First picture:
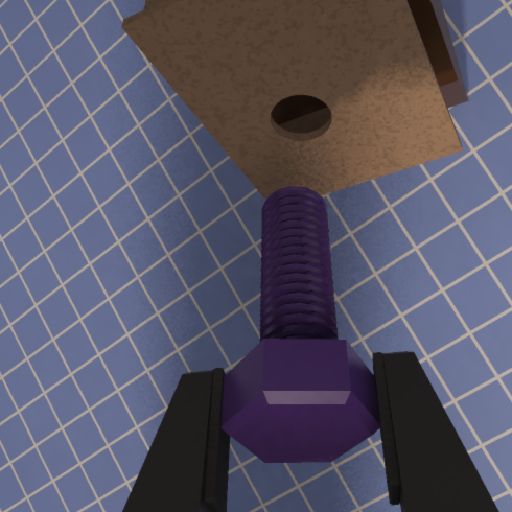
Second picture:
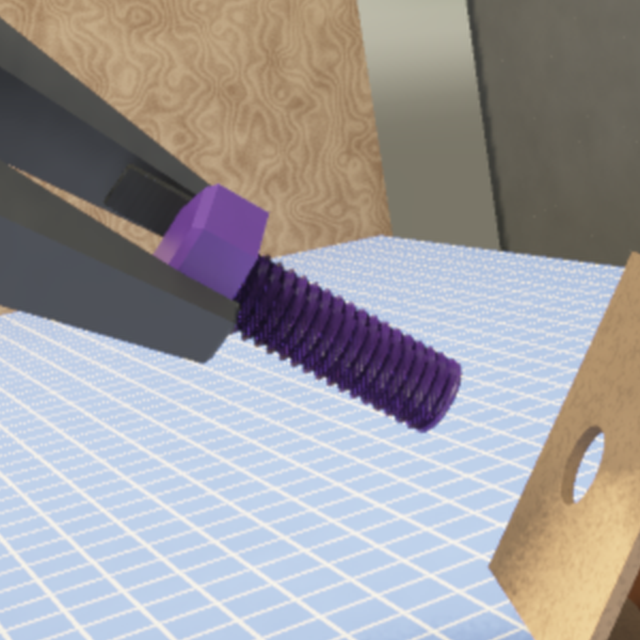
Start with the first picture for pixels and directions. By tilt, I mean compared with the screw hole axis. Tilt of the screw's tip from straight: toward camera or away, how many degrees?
Away, 8°

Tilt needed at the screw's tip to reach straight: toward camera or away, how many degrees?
Toward, 8°

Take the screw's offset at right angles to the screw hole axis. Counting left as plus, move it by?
-2 mm

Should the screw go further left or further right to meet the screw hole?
right

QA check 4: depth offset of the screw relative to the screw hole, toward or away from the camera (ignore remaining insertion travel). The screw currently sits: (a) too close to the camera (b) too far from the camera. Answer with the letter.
a
